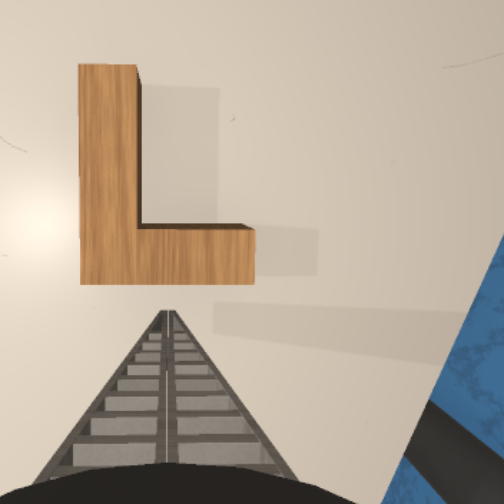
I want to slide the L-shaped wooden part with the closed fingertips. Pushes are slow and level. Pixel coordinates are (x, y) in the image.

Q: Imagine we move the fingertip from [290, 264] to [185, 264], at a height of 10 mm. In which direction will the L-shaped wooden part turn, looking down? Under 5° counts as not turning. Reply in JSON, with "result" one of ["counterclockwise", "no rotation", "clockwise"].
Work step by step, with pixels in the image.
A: In the image, it goes mostly left.
The center of mass is at [142, 204].
The push's line passes below the center of mass.
Pushing left, below the center of mass, turns it clockwise.
Answer: {"result": "clockwise"}
